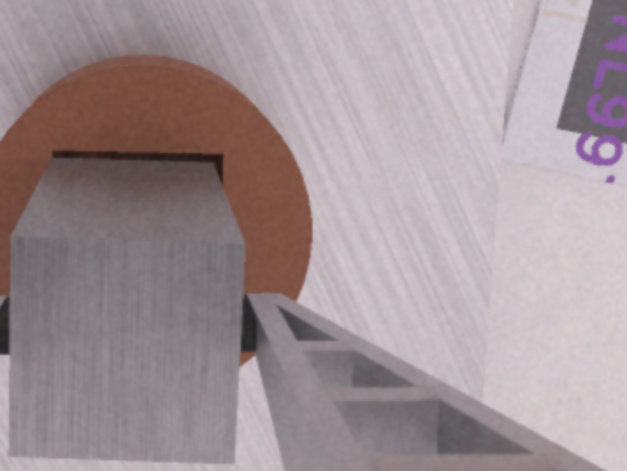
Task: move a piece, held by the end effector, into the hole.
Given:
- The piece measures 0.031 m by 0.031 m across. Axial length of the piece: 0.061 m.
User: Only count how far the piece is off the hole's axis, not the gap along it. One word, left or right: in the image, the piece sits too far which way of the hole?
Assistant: left
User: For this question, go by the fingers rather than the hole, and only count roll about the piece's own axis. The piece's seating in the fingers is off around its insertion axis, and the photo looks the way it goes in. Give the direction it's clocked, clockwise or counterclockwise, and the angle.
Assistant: clockwise, 2.6°
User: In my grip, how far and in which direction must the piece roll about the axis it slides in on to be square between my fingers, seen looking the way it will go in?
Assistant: 2.6° counterclockwise
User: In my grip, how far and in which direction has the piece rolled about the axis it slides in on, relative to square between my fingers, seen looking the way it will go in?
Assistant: 2.6° clockwise
